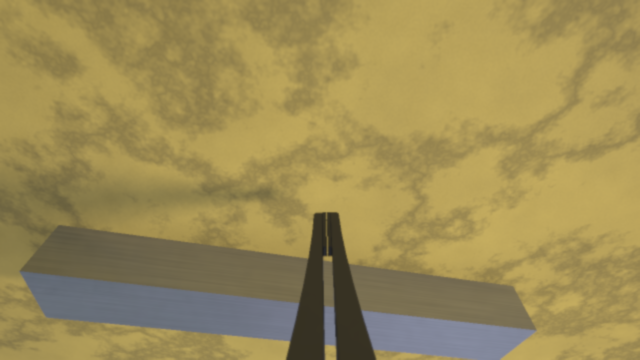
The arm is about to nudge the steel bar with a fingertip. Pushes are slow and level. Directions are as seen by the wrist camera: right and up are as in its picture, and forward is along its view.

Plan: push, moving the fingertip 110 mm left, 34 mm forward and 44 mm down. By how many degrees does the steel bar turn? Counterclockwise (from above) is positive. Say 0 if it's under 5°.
12
